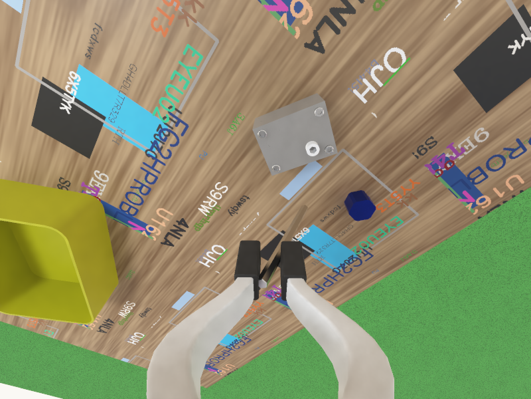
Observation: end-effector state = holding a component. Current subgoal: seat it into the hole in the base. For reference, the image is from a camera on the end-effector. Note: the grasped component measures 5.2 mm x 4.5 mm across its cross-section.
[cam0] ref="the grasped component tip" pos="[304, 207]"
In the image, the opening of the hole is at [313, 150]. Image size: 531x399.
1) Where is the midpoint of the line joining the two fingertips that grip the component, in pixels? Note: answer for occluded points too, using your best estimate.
[270, 252]
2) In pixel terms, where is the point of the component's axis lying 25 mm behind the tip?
[296, 223]
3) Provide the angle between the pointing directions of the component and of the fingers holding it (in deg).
22
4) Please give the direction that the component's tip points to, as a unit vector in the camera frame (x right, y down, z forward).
[0.36, -0.35, 0.87]
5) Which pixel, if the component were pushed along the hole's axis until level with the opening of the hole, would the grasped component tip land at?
[301, 191]
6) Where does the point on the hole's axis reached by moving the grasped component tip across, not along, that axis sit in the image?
[318, 163]
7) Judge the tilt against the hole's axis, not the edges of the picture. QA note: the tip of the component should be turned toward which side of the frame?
Left
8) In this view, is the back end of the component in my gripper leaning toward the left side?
Yes
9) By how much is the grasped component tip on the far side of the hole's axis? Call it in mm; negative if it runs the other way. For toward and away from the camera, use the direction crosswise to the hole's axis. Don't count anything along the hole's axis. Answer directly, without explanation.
30.4
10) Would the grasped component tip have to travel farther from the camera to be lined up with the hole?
no
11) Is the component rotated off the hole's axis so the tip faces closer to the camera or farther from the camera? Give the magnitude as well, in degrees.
16° farther
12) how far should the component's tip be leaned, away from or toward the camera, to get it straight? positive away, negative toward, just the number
-16°
